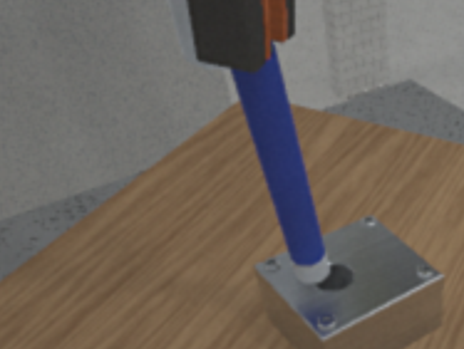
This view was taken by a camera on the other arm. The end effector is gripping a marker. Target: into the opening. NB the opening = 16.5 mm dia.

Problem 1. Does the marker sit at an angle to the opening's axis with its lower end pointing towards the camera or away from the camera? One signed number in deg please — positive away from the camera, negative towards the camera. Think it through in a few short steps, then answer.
If it were straight, the marker would be seen about 48° from end-on
It's seen about 40° from end-on
Its top leans 48 - 40 = 8° towards the camera, so its lower end points away from the camera
Answer: 8
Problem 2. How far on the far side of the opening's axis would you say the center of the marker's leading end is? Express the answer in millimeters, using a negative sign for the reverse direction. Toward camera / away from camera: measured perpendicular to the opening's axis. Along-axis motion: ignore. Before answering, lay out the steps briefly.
Lower end at (313, 271), opening at (333, 276)
Gap along the axis ≈ 1.0 mm
Pushed straight in, it lands at (313, 273)
Its miss has a component of 5.0 px away from the camera
Scale that way ≈ 1.66 px/mm
Offset = 5.0 / 1.66 = 3.0 mm
Answer: 3.0
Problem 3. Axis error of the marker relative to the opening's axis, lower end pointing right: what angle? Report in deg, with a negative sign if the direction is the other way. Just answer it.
3
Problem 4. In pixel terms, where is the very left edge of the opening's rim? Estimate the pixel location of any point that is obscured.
(312, 279)
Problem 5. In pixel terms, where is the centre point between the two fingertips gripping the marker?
(249, 44)
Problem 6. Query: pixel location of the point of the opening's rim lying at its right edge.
(353, 273)
